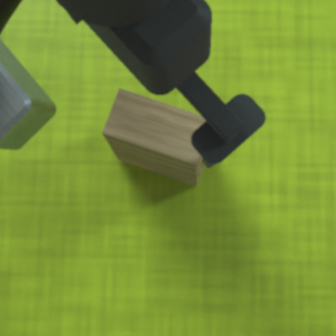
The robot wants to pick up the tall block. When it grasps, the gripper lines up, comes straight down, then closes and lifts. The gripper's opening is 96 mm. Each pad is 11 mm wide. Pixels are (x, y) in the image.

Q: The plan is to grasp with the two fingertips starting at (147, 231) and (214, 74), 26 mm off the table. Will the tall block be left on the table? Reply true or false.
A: false
